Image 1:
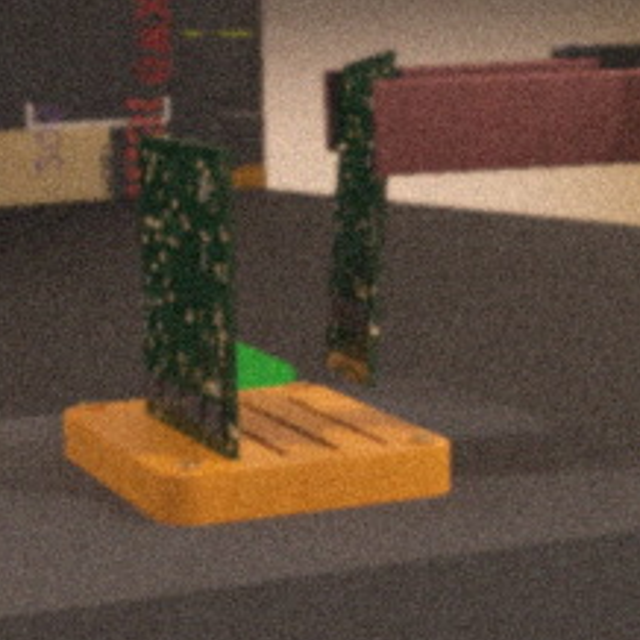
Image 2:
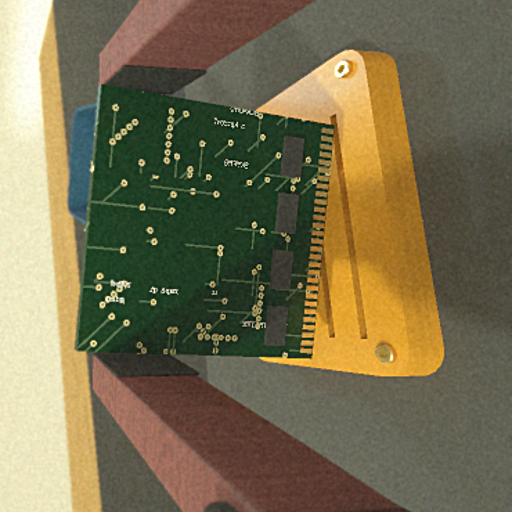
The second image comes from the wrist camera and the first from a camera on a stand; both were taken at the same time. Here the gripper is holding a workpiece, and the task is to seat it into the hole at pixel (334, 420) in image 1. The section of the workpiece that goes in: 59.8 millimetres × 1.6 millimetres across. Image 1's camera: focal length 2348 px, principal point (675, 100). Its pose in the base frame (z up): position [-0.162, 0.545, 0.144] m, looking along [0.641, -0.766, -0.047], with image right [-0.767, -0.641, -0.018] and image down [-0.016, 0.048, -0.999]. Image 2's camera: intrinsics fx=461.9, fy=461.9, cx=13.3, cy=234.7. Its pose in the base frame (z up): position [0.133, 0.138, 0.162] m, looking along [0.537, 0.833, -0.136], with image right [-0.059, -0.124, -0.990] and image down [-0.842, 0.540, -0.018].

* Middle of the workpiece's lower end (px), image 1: (348, 376)
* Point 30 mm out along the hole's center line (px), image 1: (331, 273)
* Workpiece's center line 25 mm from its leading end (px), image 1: (356, 252)
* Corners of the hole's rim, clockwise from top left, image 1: (283, 399), (292, 398), (391, 443), (381, 444)
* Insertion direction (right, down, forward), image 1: [0.02, 1.00, 0.05]
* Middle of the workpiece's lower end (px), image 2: (321, 242)
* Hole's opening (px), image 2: (347, 222)
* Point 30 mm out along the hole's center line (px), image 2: (242, 219)
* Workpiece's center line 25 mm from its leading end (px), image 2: (237, 233)
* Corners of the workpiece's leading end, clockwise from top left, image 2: (329, 130), (335, 129), (313, 355), (307, 353)
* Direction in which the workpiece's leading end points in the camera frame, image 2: [0.97, 0.09, 0.23]
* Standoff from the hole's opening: 9.6 mm
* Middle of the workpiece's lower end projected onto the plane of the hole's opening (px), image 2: (354, 242)
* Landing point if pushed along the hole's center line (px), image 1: (349, 423)

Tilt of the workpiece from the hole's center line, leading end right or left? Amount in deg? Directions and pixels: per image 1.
5° left

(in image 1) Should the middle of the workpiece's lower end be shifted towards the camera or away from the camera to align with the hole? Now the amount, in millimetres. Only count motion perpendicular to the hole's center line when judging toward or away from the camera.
5.0 mm away

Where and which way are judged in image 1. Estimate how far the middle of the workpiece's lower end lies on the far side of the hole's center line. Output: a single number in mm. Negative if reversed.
-5.0

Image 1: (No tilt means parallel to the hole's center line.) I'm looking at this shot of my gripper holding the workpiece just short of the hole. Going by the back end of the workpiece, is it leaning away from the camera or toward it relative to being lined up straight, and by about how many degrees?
Away from the camera, 5°

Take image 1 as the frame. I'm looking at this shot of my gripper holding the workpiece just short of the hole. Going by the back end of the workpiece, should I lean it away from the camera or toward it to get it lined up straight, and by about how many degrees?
Toward the camera, 5°

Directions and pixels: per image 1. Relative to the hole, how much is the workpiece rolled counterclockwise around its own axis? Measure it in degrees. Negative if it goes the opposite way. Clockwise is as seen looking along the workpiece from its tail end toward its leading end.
-12

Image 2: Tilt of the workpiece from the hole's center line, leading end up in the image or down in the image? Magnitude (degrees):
4° down
